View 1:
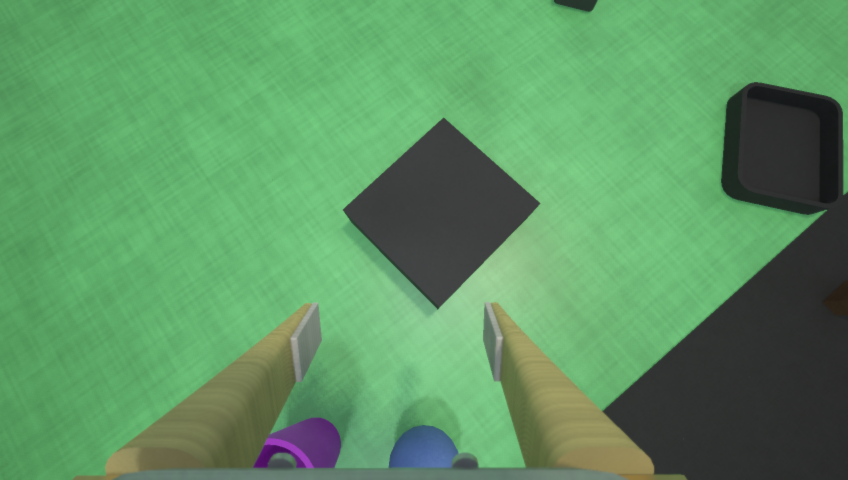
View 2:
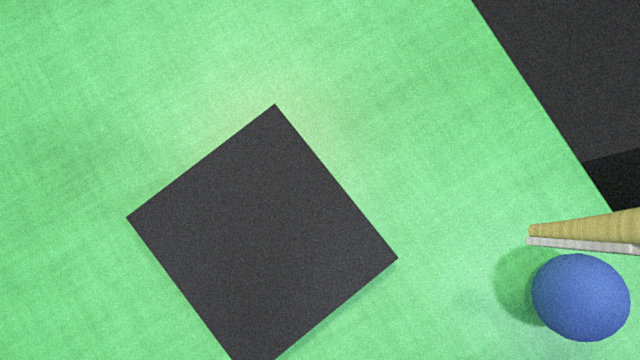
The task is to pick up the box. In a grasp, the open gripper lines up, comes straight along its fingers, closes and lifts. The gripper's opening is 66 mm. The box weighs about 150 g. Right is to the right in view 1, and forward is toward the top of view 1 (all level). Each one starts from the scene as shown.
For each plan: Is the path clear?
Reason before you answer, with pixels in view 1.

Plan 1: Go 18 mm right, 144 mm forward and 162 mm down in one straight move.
Path of the gripper's tip: (401, 321) to (434, 162)
Height above the table: 190 mm to 28 mm
After 194 mm, a finger hits the box at (392, 180).
Answer: No

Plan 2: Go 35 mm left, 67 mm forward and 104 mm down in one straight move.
Path of the gripper's tip: (401, 321) to (362, 227)
Height above the table: 190 mm to 86 mm
Nothing is in the way.
Answer: Yes
